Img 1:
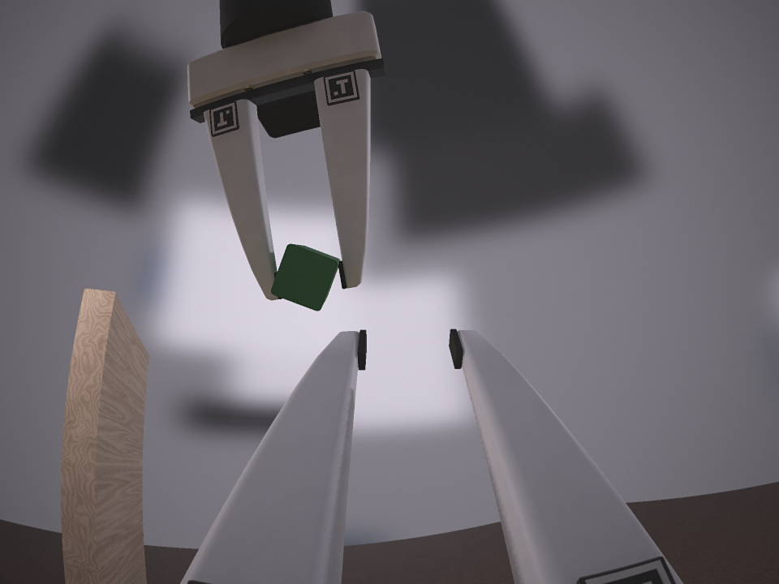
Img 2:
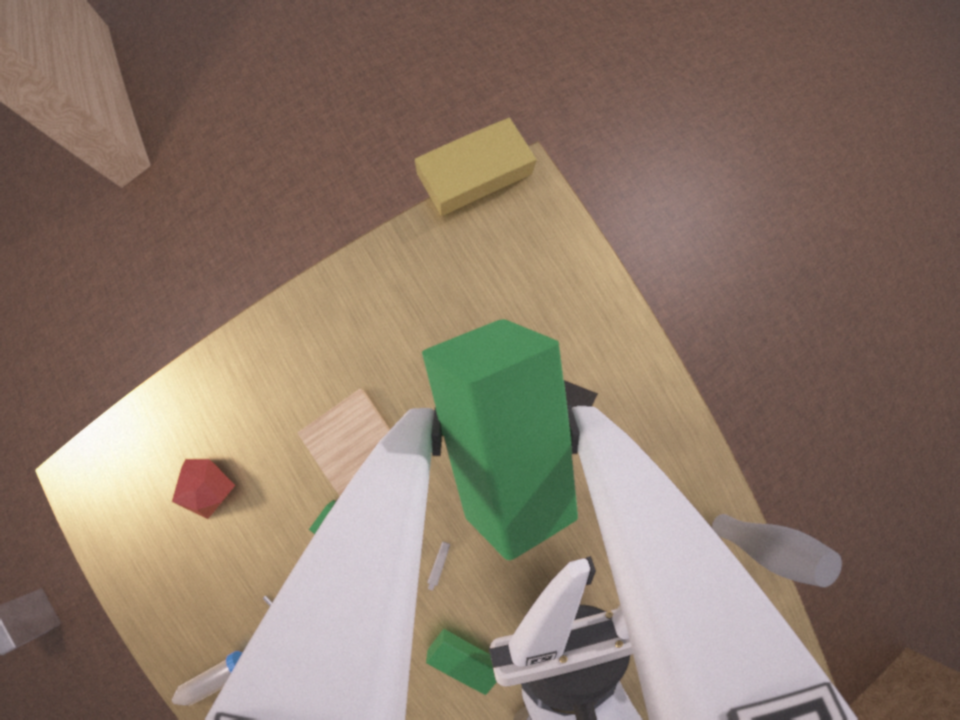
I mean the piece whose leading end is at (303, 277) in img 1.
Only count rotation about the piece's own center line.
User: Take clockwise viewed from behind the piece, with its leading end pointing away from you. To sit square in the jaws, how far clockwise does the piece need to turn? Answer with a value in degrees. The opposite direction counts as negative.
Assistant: 30.5
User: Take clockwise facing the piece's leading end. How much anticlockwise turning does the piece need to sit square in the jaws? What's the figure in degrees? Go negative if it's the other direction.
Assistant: 30.5
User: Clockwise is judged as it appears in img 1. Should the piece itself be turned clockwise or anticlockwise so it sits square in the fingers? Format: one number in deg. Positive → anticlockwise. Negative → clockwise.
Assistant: 30.5
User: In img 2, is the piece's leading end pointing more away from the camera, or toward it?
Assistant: away
